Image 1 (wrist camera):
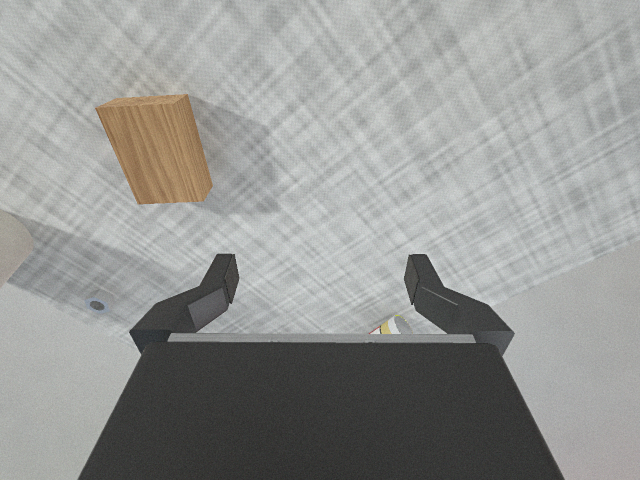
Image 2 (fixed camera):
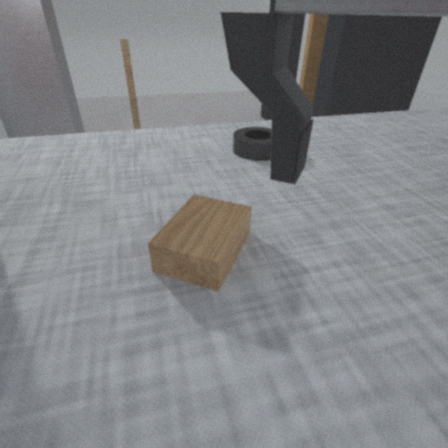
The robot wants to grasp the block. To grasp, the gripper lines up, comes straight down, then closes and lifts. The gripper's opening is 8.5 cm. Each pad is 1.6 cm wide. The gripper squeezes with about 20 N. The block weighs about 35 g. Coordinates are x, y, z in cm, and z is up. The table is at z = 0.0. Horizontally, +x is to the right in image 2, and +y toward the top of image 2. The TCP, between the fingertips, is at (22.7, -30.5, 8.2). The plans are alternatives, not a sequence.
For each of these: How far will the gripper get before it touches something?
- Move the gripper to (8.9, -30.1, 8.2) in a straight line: All the way
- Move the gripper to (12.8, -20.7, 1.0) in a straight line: About 14.6 cm
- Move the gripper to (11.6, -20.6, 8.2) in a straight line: All the way
